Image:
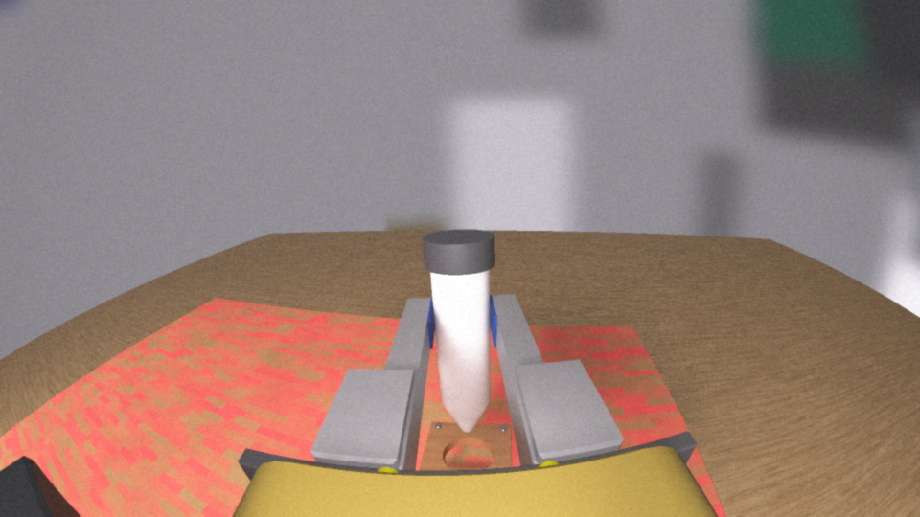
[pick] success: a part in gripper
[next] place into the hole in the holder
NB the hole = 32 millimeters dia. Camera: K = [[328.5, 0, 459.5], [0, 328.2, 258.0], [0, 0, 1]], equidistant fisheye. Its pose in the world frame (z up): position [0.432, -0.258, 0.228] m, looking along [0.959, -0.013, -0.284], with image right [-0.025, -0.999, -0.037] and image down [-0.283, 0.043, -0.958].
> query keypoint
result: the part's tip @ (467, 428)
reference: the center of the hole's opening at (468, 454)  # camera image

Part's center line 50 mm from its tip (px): (464, 364)
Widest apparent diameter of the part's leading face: 11 px
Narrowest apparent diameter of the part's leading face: 8 px
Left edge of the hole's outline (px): (442, 455)
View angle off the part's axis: 44°
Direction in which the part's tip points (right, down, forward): [0.04, 0.96, 0.27]
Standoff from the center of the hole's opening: 14 mm
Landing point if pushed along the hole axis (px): (467, 442)
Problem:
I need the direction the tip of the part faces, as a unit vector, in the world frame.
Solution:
[-0.01, -0.01, -1.00]
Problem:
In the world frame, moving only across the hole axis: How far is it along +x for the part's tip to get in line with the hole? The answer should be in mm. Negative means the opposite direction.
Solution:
-11
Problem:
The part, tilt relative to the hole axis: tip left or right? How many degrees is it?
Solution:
0°
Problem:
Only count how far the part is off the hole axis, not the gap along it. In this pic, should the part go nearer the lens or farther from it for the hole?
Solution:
Nearer
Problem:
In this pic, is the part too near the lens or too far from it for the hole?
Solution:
Too far
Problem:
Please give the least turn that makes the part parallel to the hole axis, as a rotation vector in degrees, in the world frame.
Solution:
[0, -1, 0]
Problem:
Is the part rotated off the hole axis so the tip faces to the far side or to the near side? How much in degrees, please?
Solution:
Near side, 1°
